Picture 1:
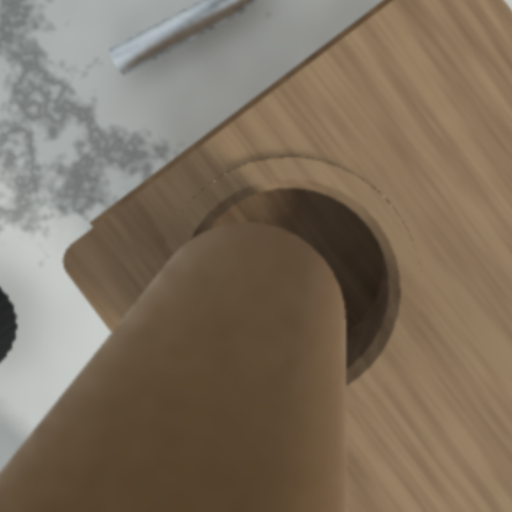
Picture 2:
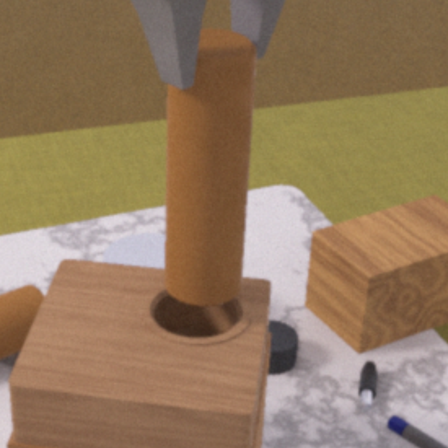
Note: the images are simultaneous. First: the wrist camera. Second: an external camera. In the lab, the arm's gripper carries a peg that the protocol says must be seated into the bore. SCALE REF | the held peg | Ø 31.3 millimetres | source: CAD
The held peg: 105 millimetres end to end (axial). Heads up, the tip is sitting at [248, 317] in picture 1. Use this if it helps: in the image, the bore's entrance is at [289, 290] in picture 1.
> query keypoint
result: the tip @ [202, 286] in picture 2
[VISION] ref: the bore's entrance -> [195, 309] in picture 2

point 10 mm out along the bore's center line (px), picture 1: [285, 306]
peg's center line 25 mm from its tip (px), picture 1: [229, 371]
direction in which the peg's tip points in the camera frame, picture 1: [0.01, 0.01, 1.00]
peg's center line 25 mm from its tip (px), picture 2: [204, 234]
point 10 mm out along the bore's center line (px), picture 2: [196, 289]
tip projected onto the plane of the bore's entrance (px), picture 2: [202, 301]
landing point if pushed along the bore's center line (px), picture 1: [252, 304]
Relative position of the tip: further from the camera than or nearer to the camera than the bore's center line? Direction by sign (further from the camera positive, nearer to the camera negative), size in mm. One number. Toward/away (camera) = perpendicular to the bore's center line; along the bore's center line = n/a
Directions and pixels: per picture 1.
4
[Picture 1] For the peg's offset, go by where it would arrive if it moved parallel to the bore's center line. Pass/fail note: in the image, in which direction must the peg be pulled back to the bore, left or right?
Right
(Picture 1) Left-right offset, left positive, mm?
5 mm
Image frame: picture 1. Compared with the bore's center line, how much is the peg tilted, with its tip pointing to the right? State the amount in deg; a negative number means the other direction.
0
